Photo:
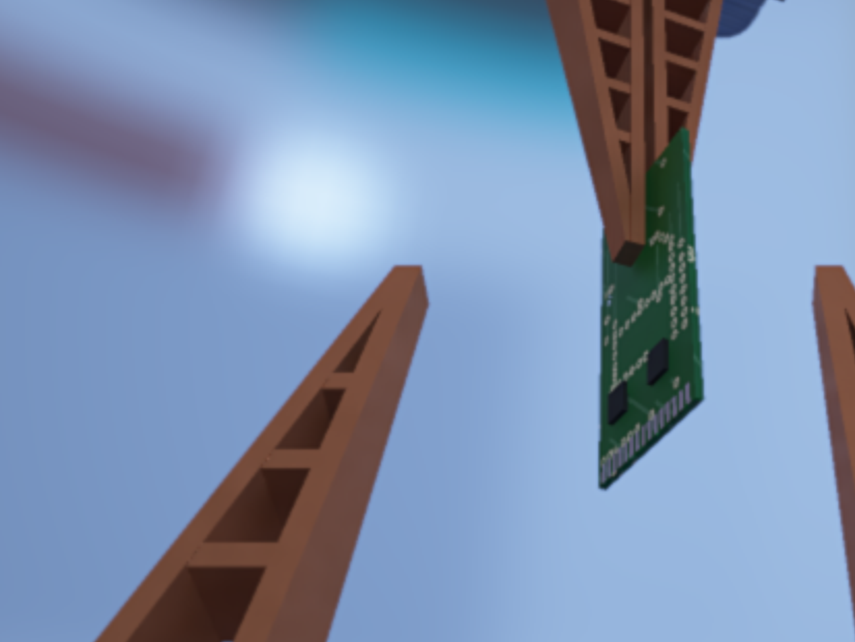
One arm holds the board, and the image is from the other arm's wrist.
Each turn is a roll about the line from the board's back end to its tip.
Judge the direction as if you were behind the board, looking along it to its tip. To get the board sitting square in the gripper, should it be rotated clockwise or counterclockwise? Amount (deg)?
clockwise, 7°

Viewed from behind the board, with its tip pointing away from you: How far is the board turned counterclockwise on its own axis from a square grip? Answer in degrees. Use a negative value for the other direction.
7

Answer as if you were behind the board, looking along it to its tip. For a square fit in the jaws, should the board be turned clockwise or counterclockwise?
clockwise
